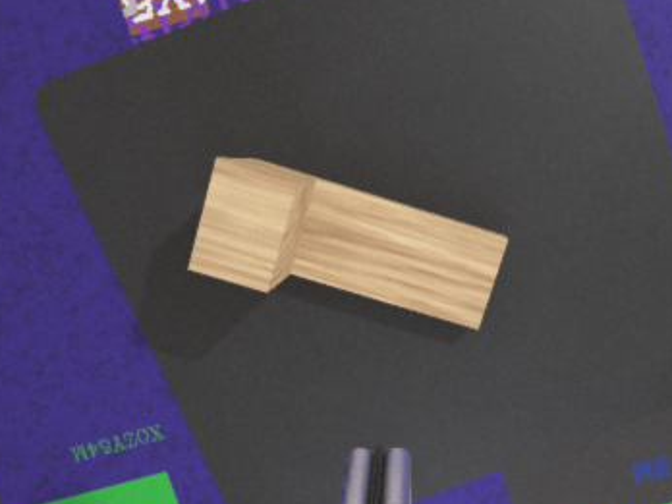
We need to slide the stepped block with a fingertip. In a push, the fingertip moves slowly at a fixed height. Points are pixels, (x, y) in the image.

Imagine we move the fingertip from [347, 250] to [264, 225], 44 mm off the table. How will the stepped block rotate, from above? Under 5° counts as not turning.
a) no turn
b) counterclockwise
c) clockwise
a
